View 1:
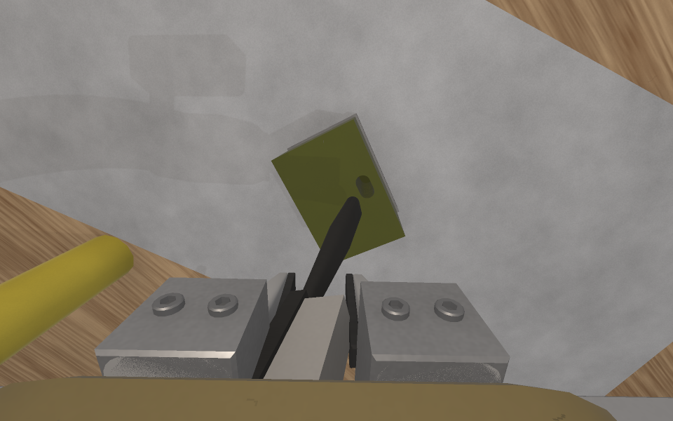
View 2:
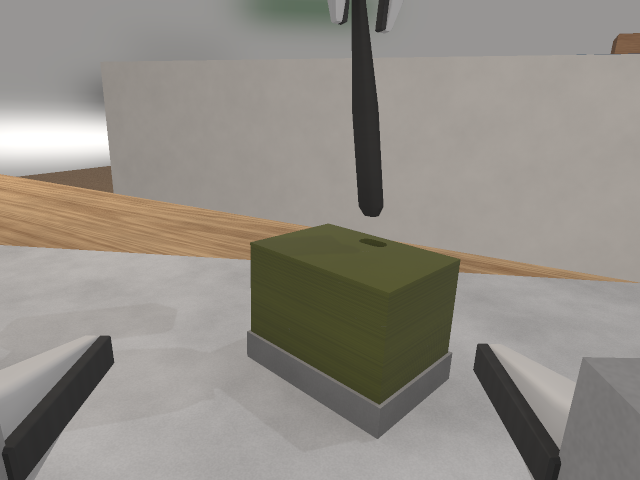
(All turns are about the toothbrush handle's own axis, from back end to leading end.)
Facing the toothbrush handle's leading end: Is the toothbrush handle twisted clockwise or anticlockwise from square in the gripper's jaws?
Clockwise

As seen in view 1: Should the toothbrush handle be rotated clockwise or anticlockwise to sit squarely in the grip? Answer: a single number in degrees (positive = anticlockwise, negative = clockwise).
-15
